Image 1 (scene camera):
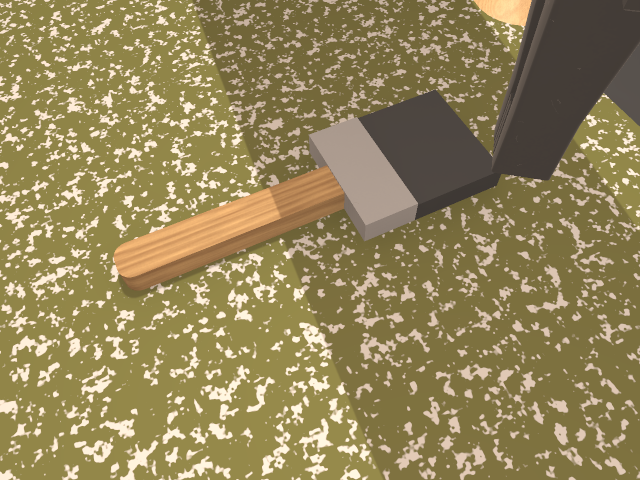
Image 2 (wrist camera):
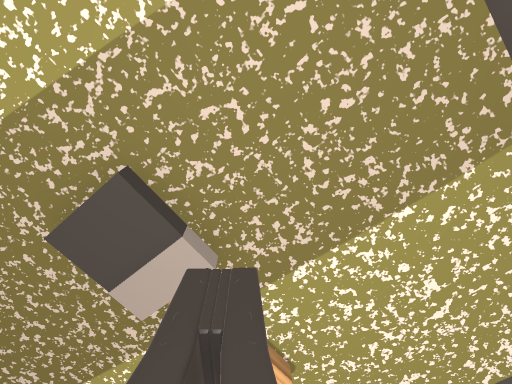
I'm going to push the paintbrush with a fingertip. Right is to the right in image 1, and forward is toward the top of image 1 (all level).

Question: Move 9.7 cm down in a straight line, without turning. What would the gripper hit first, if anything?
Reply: The table
